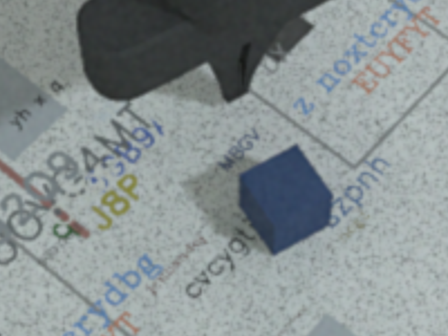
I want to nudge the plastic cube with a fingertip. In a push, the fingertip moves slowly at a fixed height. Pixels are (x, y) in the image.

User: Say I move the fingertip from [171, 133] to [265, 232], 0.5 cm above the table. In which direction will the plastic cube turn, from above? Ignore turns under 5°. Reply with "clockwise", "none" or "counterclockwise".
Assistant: counterclockwise
